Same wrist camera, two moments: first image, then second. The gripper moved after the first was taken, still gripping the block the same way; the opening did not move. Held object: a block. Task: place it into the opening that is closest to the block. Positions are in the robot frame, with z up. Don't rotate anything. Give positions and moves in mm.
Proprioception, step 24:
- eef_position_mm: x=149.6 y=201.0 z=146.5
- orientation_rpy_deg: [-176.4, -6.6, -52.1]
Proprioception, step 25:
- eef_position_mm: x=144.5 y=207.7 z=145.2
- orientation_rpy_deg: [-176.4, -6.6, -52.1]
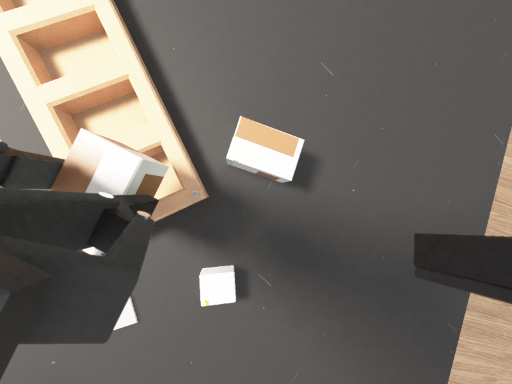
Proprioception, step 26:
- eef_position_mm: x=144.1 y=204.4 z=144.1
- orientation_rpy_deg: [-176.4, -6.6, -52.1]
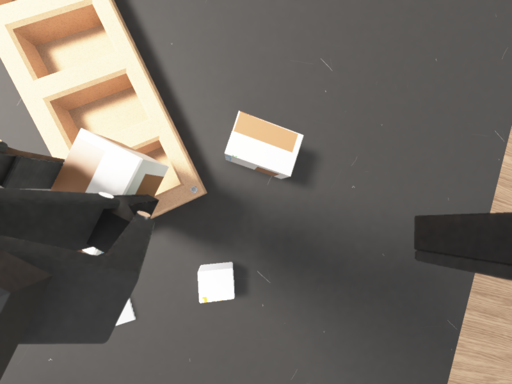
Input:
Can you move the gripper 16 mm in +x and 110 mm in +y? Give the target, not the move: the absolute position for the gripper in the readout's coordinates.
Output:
x=160.1 y=314.4 z=144.1

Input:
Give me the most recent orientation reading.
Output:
[-176.4, -6.6, -52.1]

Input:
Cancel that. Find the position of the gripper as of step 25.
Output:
x=144.5 y=207.7 z=145.2
